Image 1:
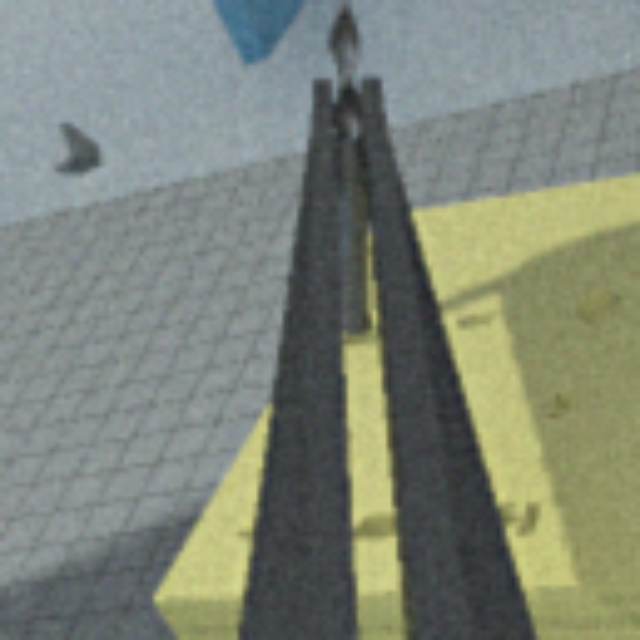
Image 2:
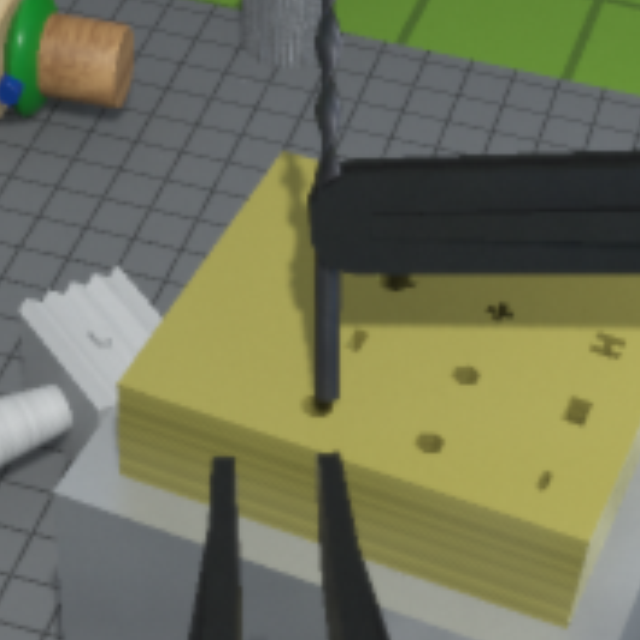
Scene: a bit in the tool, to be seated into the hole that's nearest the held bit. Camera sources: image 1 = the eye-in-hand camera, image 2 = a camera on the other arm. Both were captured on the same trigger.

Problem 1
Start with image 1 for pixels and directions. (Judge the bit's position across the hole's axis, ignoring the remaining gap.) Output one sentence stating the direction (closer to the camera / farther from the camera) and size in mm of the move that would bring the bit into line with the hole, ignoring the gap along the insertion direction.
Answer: Move it 1.3 mm farther from the camera.
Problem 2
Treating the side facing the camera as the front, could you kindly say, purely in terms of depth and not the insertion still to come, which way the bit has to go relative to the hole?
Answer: Toward the back
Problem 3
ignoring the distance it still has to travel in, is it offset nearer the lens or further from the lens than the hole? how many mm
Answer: nearer the lens, 1.3 mm
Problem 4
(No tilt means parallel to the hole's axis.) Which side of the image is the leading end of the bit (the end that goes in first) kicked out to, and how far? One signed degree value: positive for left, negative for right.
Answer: 21°
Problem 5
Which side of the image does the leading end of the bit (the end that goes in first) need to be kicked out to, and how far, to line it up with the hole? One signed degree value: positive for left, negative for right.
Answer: -21°
